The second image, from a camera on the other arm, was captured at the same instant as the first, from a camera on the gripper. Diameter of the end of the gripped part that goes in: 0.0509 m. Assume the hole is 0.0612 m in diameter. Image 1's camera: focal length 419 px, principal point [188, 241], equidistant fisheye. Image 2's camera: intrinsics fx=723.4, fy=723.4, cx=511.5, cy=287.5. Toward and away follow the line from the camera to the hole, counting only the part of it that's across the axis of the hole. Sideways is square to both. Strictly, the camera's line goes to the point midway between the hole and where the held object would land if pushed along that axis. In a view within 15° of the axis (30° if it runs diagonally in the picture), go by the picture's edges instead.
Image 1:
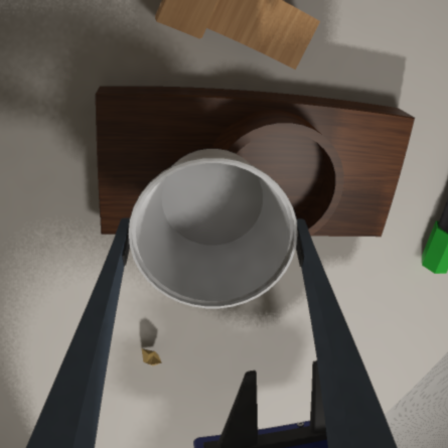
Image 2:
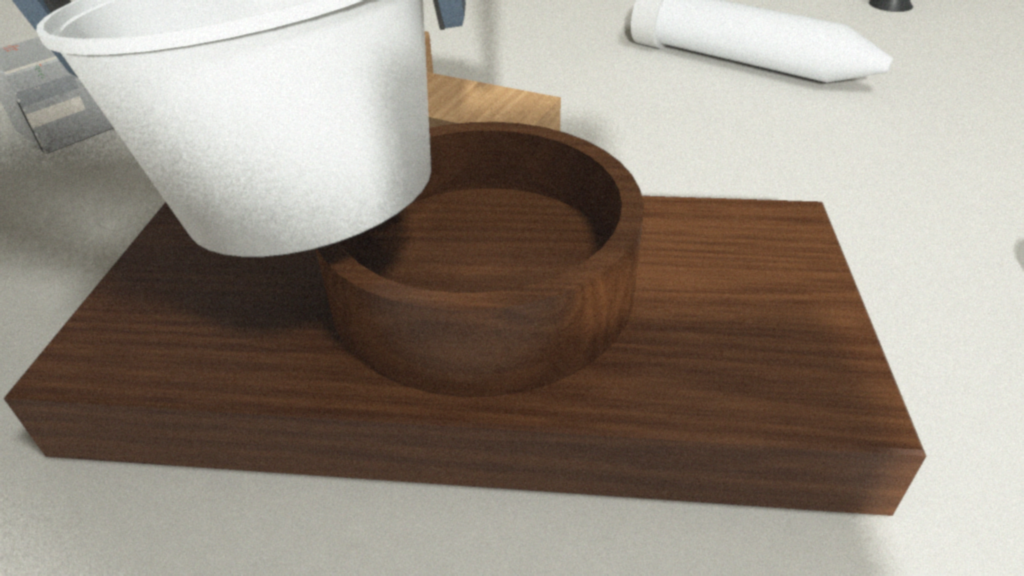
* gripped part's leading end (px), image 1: [212, 199]
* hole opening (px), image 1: [279, 190]
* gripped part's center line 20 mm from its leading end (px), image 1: [212, 217]
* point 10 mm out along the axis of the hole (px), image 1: [285, 199]
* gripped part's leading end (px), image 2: [311, 189]
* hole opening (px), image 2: [477, 199]
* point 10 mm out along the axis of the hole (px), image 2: [474, 158]
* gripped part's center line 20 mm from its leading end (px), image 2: [280, 98]
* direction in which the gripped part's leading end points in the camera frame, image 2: [0.14, 0.81, 0.57]
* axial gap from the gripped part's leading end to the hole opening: 3.9 mm
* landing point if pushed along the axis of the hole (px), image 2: [315, 205]
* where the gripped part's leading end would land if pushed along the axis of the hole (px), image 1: [211, 196]
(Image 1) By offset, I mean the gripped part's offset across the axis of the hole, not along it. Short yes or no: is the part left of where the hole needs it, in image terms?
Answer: Yes
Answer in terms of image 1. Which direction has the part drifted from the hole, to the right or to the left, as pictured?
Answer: It has drifted to the left.
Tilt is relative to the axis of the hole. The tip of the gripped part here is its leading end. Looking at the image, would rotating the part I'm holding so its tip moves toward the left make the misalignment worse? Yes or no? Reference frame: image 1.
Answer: No
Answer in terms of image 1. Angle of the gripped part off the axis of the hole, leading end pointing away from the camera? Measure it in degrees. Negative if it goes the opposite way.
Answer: 7
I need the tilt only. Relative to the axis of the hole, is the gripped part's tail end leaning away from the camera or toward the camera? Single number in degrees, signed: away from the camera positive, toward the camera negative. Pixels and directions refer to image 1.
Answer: -7
